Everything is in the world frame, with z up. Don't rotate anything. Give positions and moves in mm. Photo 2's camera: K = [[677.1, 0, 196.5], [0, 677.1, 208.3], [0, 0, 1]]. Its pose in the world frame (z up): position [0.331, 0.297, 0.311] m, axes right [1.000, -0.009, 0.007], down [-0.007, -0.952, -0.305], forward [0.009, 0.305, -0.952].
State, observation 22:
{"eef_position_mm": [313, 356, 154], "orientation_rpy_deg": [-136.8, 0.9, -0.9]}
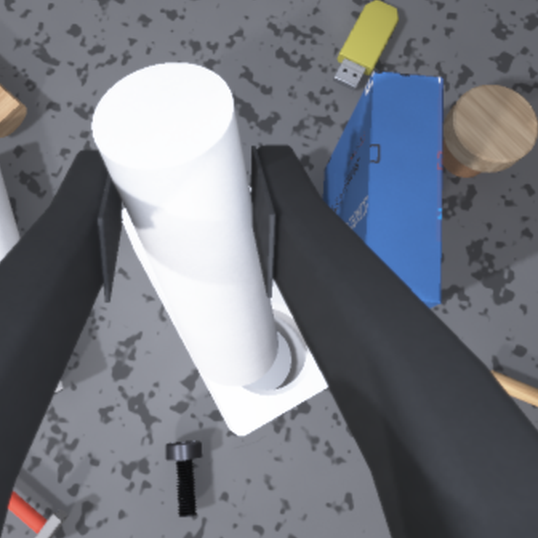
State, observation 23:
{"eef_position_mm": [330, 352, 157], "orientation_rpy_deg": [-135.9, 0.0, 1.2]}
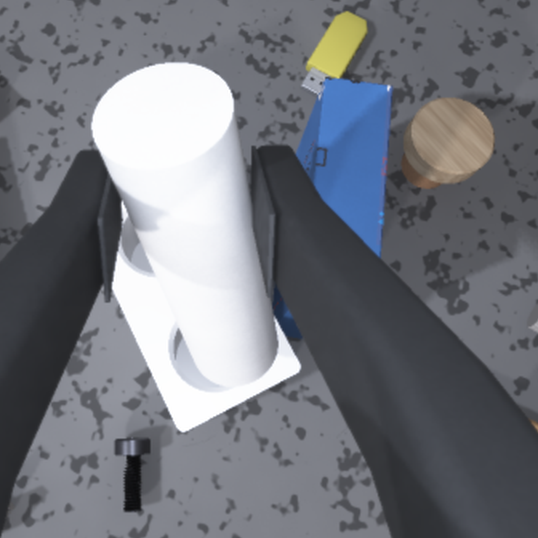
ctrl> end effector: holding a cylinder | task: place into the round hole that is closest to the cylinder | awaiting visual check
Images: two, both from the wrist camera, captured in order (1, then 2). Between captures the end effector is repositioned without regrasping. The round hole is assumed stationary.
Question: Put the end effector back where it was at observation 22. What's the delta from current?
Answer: [-17, 4, -3]

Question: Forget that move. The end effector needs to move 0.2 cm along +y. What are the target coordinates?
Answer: [330, 354, 157]

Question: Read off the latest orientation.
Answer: [-135.9, 0.0, 1.2]

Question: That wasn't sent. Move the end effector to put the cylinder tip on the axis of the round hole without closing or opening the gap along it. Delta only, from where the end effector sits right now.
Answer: [-6, 3, 0]
